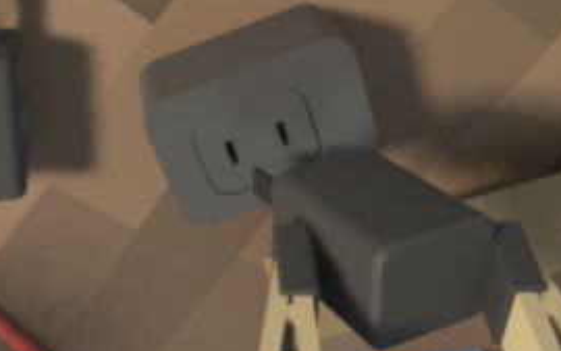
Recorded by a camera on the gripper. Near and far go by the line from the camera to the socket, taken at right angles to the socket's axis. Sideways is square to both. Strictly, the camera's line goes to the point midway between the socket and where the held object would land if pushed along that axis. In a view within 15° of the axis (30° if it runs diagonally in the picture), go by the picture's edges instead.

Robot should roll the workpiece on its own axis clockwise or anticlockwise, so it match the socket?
anticlockwise
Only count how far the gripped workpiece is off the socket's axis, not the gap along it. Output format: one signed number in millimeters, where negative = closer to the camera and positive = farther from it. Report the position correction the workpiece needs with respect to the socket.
-3.9
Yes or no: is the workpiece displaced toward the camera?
No
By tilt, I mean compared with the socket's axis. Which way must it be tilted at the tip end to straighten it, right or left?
right
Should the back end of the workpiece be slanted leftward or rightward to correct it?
It should be slanted leftward.
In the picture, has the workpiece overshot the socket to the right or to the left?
It has overshot to the right.
